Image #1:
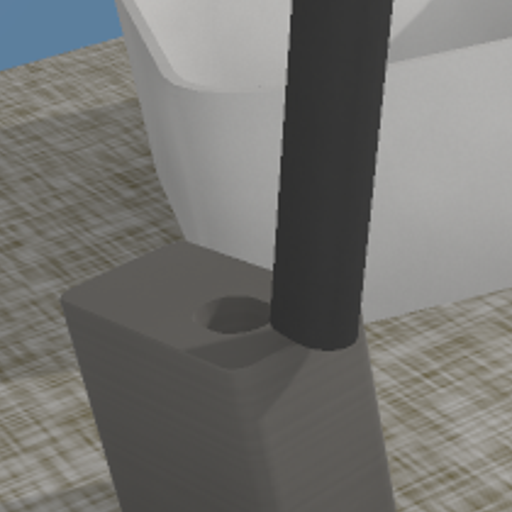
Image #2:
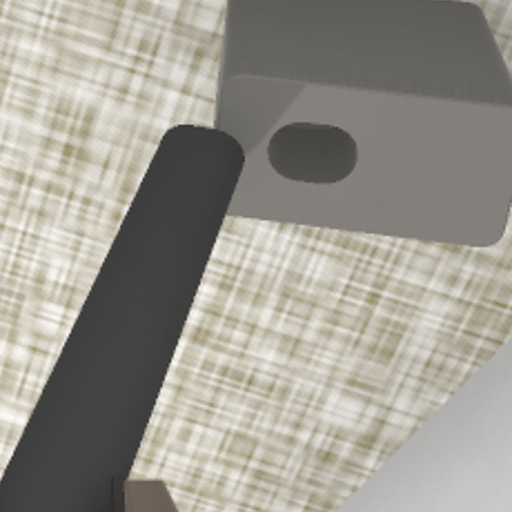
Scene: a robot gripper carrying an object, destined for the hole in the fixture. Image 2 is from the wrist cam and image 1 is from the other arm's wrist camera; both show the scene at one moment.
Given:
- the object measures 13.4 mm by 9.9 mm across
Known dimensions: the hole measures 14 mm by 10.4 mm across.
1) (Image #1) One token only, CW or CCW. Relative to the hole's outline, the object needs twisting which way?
CW
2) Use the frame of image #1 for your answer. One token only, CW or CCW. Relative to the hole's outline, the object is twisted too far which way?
CCW
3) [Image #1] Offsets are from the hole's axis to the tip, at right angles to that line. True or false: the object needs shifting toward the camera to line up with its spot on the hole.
False
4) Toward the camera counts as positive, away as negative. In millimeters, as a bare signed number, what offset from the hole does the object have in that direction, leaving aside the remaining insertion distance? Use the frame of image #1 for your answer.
13
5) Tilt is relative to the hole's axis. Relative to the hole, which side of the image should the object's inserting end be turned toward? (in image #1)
Right
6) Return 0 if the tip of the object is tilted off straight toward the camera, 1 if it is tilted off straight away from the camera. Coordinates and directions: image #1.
1
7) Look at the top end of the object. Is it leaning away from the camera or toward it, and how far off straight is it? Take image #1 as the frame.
Toward the camera, 4 degrees
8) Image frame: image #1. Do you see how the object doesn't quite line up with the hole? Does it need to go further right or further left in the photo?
It needs to go further left.
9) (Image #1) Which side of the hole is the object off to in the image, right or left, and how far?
Right, 11 mm
